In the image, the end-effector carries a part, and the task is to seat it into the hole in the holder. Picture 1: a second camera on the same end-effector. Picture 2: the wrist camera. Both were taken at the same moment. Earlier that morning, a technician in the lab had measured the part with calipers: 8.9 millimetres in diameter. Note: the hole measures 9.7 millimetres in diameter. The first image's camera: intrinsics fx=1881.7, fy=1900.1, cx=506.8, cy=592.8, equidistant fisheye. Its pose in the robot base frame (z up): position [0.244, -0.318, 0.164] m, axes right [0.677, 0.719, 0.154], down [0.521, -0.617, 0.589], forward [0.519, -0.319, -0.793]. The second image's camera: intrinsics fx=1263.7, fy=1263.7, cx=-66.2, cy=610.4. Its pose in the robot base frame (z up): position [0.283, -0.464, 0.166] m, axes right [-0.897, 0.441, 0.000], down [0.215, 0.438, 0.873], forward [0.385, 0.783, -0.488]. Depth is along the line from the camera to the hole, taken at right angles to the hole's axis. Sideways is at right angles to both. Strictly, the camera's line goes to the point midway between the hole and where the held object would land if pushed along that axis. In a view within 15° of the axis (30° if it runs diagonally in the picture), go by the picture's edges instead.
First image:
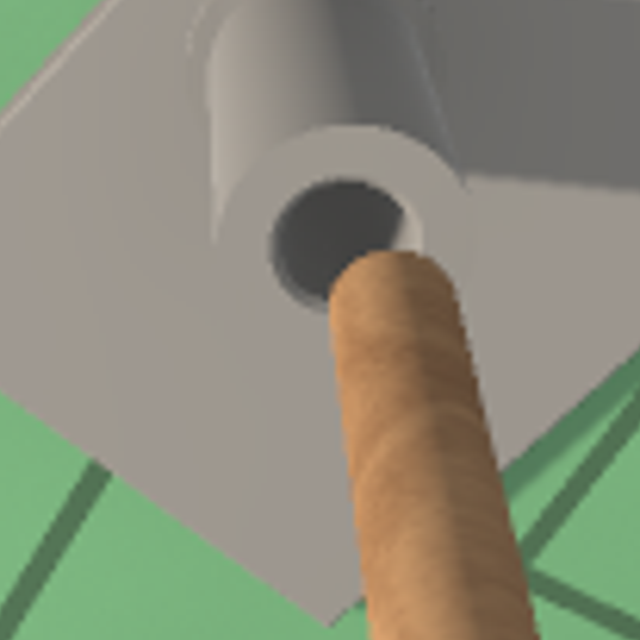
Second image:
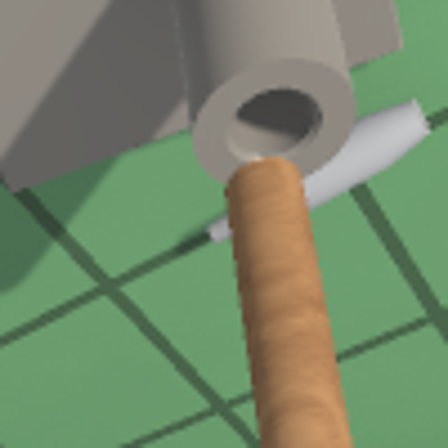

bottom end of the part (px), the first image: (393, 307)
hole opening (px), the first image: (347, 247)
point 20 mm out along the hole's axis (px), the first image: (373, 386)
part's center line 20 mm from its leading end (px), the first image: (423, 470)
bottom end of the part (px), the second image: (263, 187)
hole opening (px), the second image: (273, 127)
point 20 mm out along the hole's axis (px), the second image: (297, 251)
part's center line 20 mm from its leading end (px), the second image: (284, 314)
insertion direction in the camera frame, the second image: [0.00, -0.87, 0.49]
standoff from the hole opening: 7.7 mm
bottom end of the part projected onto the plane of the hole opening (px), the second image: (255, 141)
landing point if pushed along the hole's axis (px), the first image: (382, 257)

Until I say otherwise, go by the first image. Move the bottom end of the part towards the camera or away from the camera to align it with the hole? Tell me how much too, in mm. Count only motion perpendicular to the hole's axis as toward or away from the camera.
1.4 mm towards

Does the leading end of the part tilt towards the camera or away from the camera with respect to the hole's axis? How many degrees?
1° towards

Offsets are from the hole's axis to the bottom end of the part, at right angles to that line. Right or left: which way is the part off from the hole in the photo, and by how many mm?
Right, 2.3 mm

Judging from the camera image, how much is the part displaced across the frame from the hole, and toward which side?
2.3 mm toward the right

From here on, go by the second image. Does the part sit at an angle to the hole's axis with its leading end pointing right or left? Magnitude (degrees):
1° right
